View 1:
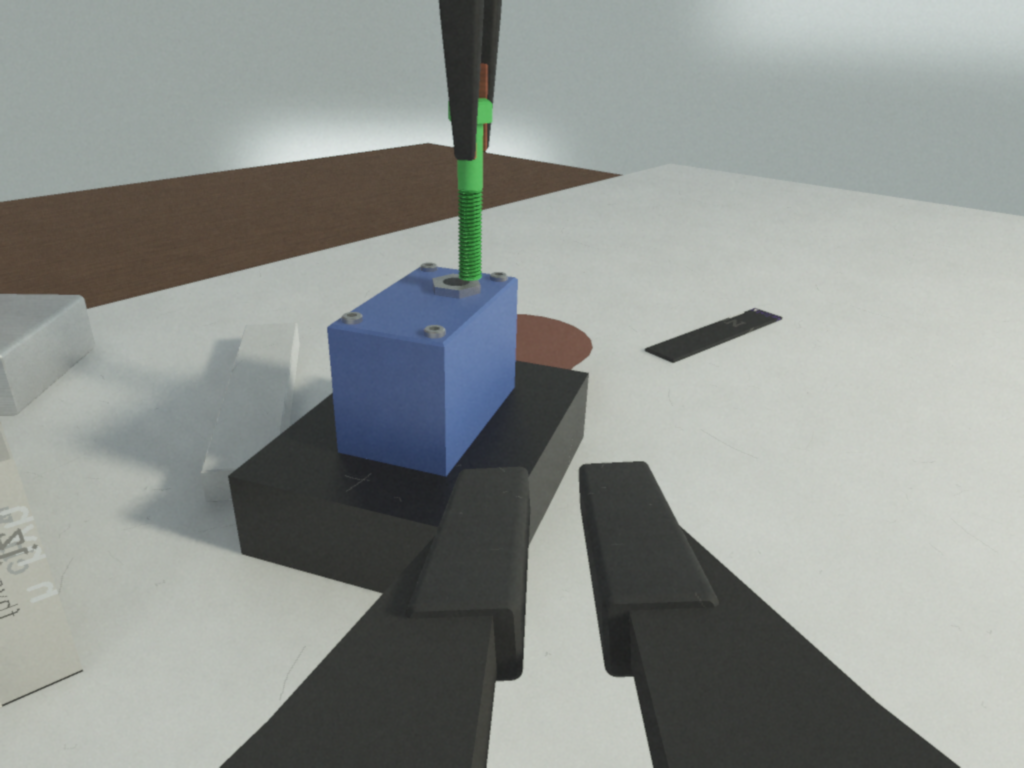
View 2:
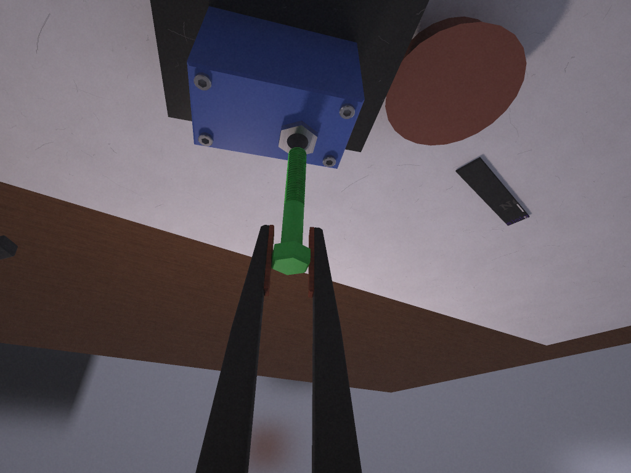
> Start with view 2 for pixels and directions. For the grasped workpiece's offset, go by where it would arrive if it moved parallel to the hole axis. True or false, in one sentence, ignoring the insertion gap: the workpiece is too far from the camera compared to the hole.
True, it is too far from the camera.
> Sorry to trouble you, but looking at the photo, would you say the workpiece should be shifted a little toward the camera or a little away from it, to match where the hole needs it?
toward
